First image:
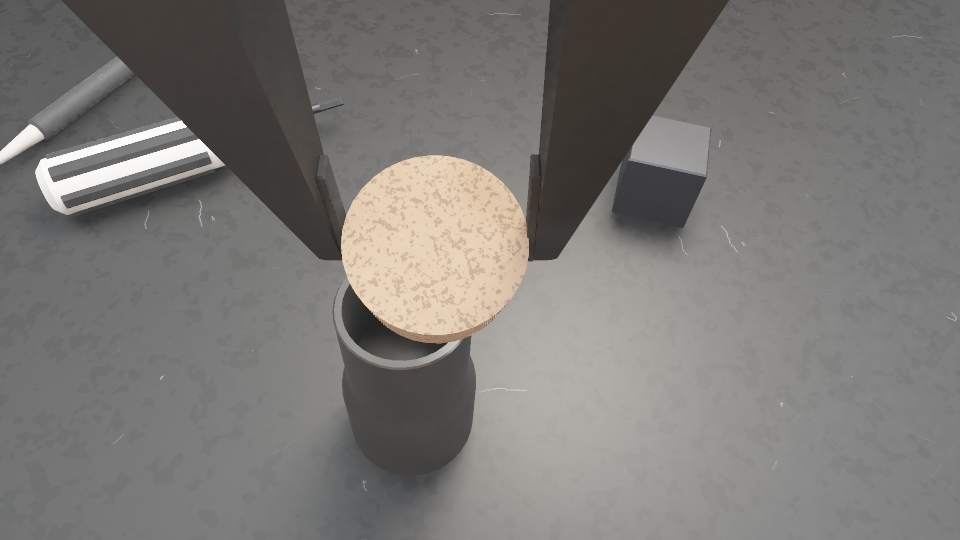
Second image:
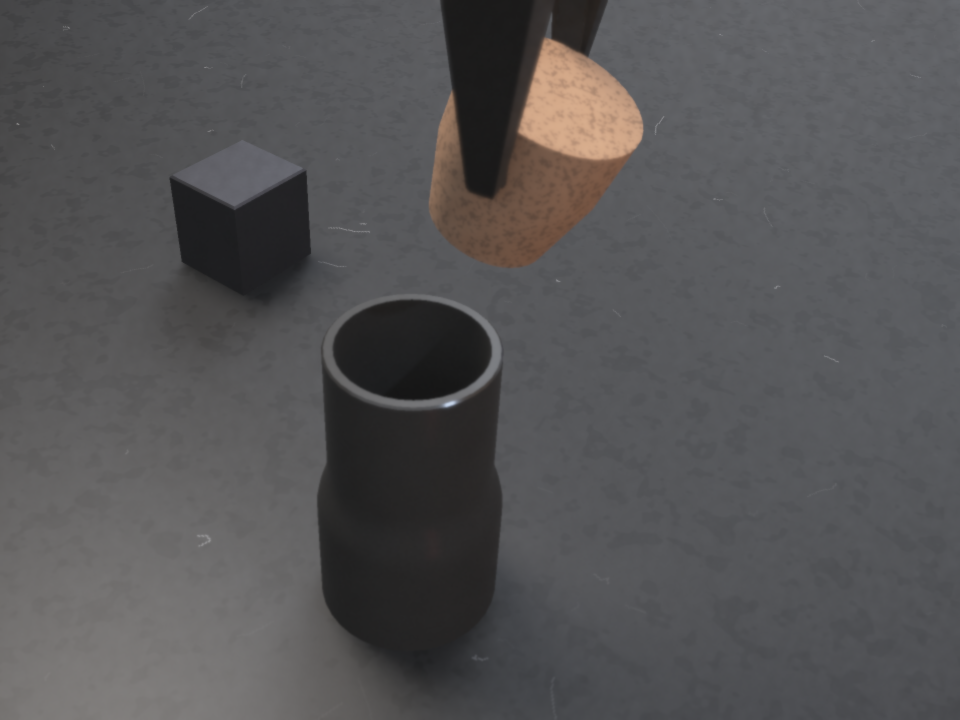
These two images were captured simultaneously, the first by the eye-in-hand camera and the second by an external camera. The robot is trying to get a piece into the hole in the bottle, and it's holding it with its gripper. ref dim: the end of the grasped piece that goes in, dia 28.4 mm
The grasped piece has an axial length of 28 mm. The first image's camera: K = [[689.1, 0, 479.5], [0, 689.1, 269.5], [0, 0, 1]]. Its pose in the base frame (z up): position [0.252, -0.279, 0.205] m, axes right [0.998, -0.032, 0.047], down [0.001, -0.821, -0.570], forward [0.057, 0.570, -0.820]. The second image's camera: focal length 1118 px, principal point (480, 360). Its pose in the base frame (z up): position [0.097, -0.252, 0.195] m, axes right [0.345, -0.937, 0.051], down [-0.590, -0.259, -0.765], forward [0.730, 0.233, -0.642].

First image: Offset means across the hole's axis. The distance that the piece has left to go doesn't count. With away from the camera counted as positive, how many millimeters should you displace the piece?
10.7 mm
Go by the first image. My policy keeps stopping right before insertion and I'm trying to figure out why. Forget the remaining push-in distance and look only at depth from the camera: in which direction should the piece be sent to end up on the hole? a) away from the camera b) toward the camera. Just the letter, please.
a
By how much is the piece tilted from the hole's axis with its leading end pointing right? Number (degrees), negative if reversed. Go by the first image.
1
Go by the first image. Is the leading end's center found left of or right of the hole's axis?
Right
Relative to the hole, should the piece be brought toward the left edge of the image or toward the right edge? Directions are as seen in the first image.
It should be brought toward the left edge.
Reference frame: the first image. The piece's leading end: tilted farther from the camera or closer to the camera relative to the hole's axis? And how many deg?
20° farther
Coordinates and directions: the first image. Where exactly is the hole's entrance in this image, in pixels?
(403, 305)
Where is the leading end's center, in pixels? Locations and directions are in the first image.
(436, 283)
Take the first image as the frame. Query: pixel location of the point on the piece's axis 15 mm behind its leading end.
(436, 263)
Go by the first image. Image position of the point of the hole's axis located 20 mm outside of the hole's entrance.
(399, 256)
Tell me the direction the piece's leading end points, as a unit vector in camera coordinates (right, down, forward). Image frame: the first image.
[-0.05, 0.26, 0.97]
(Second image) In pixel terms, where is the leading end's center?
(488, 221)
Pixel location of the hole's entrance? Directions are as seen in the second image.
(412, 347)
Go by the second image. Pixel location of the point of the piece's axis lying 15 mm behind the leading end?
(522, 155)
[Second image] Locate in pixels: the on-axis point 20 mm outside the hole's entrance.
(414, 256)
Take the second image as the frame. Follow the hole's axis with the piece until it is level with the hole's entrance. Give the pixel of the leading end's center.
(480, 335)
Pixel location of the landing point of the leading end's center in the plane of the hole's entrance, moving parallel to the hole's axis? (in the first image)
(437, 343)
